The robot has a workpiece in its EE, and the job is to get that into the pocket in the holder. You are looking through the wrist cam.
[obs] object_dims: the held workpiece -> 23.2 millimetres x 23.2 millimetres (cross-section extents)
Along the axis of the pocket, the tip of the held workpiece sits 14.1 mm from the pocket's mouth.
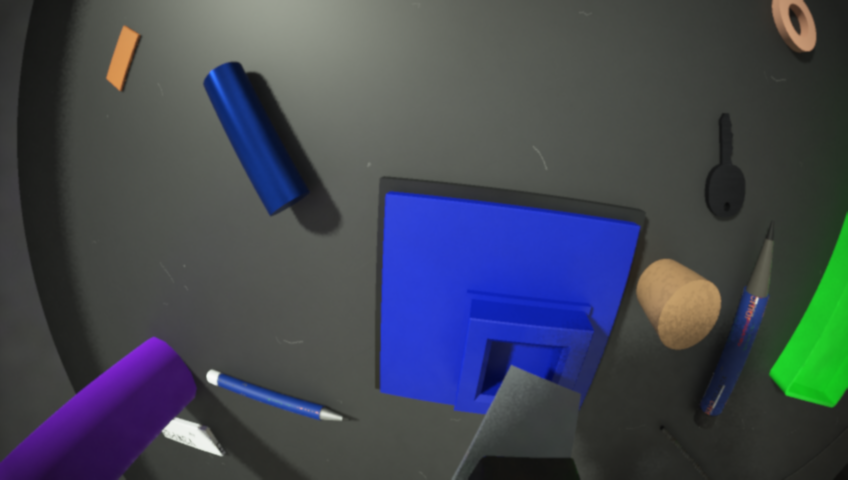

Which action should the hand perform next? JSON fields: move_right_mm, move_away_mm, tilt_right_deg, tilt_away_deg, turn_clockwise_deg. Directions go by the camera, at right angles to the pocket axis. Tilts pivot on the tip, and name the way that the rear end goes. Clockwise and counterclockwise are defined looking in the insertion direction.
{"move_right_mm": -2.4, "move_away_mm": -0.7, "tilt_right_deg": 16, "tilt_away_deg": 5, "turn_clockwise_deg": -9}
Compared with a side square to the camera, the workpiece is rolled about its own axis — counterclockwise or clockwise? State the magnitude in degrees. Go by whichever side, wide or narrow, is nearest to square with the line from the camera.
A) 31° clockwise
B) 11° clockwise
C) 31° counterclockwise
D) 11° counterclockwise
B
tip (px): (531,404)
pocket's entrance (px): (520,376)
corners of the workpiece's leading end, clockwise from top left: (511,364), (580,393), (548,439), (486,413)
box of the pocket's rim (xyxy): [480, 344, 563, 404]
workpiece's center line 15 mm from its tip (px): (520,438)
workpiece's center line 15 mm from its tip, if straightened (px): (535,440)
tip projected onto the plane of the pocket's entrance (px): (527,377)
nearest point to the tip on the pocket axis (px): (523,404)
